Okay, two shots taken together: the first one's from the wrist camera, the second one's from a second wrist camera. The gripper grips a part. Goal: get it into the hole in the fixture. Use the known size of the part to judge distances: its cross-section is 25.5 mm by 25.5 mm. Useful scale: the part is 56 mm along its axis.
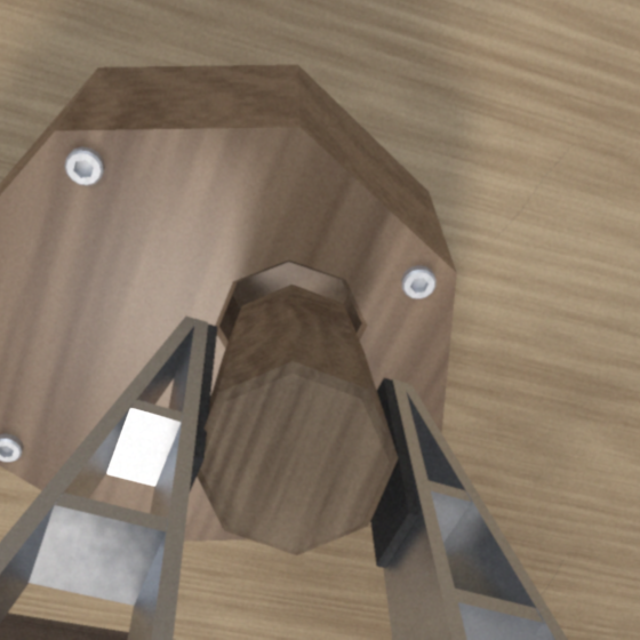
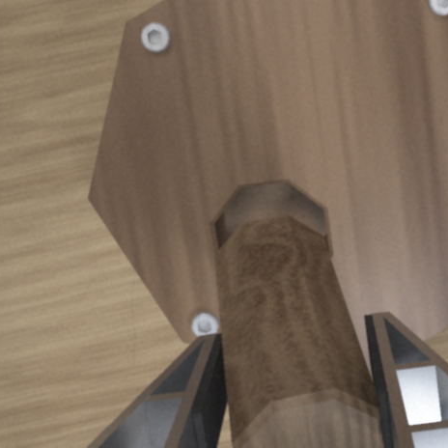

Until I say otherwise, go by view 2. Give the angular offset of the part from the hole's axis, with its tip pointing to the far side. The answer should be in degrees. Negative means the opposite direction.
-16

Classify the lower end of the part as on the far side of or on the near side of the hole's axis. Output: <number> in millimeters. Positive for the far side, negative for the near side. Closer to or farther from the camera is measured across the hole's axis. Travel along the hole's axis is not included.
+1.8

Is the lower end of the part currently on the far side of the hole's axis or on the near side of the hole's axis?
far side

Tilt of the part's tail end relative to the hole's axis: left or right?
right

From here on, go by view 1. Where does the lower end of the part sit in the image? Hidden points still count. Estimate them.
(293, 351)

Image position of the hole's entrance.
(290, 327)

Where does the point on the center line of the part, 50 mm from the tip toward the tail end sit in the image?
(294, 447)

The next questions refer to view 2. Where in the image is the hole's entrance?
(272, 239)

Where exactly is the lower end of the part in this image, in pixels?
(271, 260)

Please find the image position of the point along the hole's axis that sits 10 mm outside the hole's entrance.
(270, 251)

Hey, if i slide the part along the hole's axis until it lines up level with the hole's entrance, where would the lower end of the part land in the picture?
(273, 246)

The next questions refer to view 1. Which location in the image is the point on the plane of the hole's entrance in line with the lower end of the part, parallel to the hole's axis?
(293, 320)
